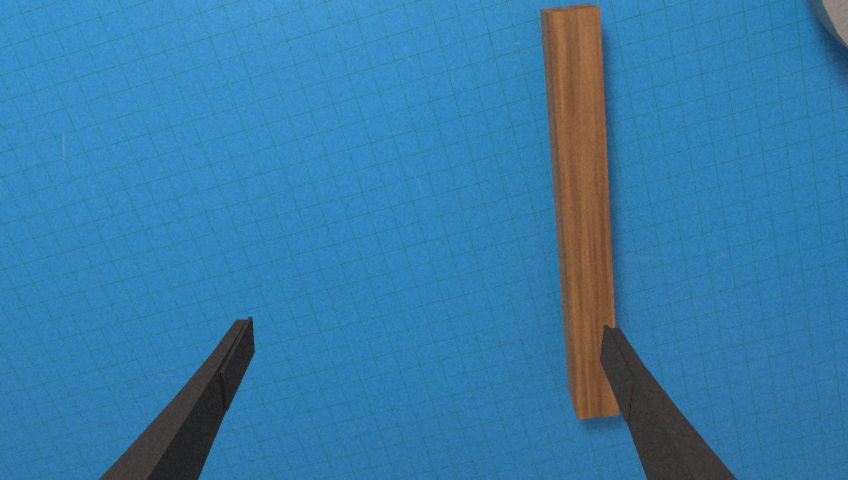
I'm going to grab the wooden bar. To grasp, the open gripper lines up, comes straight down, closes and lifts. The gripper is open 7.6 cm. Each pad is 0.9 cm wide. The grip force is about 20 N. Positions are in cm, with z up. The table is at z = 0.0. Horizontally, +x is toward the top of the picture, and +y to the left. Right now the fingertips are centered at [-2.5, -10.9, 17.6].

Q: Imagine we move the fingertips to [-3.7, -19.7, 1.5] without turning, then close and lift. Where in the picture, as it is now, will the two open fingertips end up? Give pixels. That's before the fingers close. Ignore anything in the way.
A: [548, 182] and [728, 185]

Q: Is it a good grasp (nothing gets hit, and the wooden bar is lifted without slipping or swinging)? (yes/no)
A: yes

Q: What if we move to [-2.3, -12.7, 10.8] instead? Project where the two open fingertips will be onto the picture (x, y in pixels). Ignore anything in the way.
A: [363, 222] and [615, 228]

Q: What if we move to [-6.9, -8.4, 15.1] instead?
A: [194, 433] and [475, 440]

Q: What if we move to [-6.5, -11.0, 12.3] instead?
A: [308, 370] and [559, 376]
